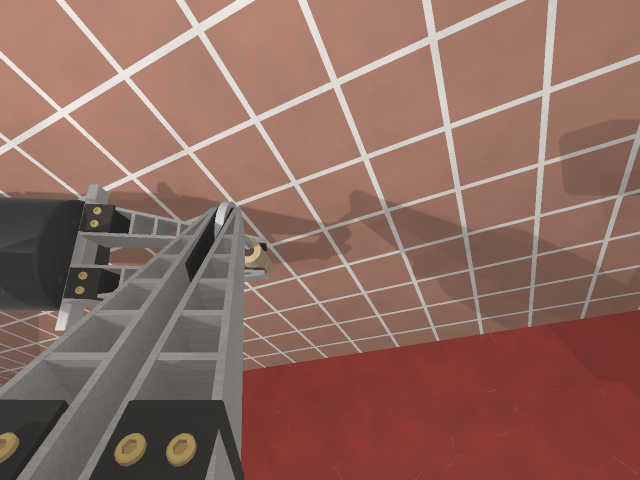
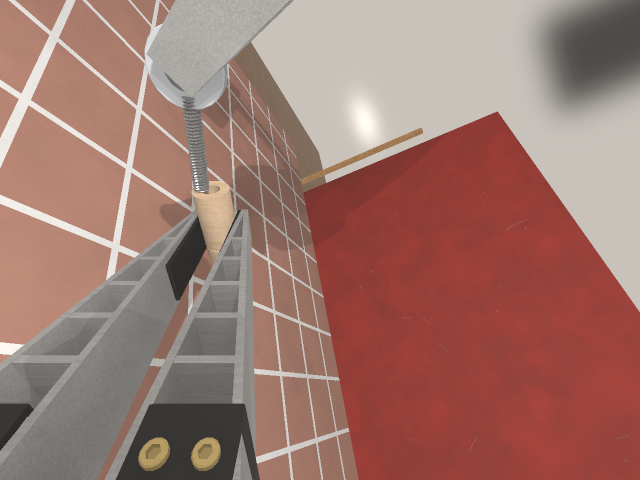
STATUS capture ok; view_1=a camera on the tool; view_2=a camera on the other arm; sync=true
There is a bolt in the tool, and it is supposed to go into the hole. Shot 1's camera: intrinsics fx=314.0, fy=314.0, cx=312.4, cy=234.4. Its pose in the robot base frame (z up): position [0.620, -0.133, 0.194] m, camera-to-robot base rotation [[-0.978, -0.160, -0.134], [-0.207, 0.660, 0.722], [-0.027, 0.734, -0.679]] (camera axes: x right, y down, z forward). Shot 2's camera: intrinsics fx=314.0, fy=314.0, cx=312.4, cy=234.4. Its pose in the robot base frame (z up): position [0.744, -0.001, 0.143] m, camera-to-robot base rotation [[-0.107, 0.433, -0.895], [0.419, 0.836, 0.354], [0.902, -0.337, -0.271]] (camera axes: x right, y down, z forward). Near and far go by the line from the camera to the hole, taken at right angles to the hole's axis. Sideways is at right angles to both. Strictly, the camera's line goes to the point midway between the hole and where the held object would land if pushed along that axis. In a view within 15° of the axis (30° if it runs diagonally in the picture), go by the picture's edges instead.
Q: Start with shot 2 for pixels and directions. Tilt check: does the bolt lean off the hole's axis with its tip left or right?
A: left
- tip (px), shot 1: (247, 244)
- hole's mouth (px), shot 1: (248, 250)
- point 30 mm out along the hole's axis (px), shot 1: (233, 234)
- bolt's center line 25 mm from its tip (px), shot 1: (237, 236)
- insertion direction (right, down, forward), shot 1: [0.03, 0.30, 0.95]
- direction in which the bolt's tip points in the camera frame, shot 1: [0.01, 0.20, 0.98]
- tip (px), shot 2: (201, 188)
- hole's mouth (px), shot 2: (210, 189)
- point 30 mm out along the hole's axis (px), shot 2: (192, 110)
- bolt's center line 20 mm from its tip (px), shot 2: (195, 138)
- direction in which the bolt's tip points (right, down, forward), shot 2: [-0.10, 0.80, 0.59]
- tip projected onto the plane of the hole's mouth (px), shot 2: (201, 189)
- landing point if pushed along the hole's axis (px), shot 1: (248, 244)
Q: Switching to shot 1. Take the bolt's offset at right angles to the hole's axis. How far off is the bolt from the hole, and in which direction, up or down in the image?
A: 3 mm up
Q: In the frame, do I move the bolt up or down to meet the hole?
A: down
